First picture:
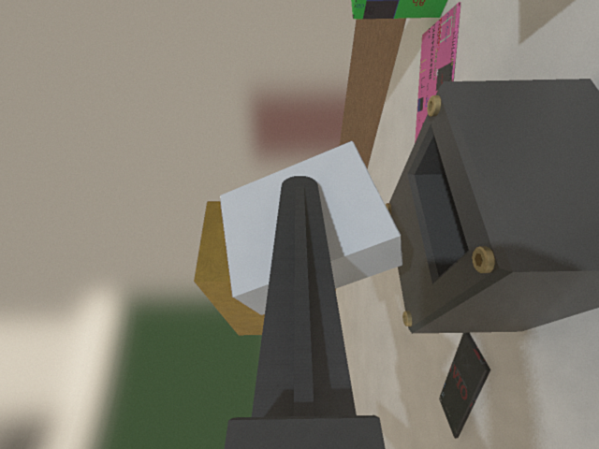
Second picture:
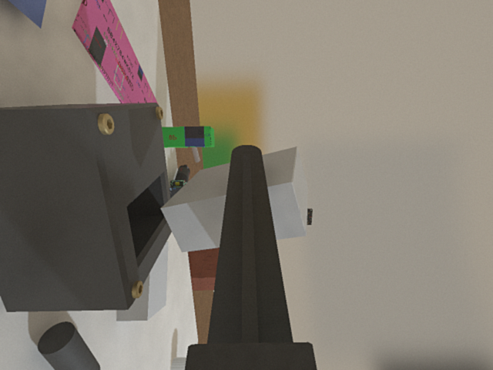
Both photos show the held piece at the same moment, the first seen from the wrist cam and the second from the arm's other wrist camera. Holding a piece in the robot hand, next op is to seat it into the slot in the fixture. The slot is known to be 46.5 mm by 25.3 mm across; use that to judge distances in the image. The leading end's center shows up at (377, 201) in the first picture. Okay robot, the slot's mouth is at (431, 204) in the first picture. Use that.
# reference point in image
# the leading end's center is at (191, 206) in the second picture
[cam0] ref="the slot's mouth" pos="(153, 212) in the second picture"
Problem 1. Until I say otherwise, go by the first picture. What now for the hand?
Tilt the piece's back end 20.3° toward the top of the picture and 6.0° to the near side, pivoting on its leading end. Twist it 3.9° clockwise, as seen from its back end. Shift the piece 1.5 mm toward the bottom of the picture and 3.0 mm to the near side. Then slide it straight in.

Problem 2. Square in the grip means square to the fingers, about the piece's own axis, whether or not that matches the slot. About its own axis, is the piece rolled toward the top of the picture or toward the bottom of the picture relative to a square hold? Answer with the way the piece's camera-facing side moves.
Down
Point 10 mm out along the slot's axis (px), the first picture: (404, 204)
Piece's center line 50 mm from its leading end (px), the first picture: (255, 248)
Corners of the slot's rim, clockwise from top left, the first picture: (430, 131), (464, 248), (433, 277), (409, 174)
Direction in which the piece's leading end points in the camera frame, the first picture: [0.93, -0.36, -0.12]
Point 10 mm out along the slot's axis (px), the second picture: (172, 212)
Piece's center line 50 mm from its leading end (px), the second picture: (286, 187)
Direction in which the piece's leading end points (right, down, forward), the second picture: [-0.93, 0.19, 0.32]
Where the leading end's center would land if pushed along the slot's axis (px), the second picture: (154, 207)
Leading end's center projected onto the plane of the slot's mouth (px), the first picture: (428, 200)
